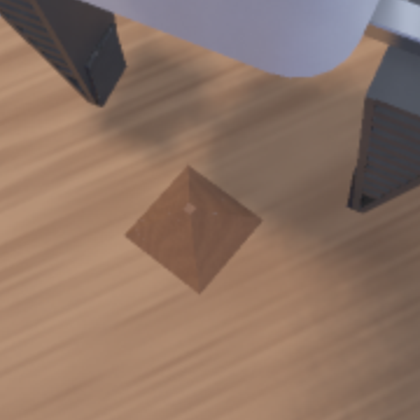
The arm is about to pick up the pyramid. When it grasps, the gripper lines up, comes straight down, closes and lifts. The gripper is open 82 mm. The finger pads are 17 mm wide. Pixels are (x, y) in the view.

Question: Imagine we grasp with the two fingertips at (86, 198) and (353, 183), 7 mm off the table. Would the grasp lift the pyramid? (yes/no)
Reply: no
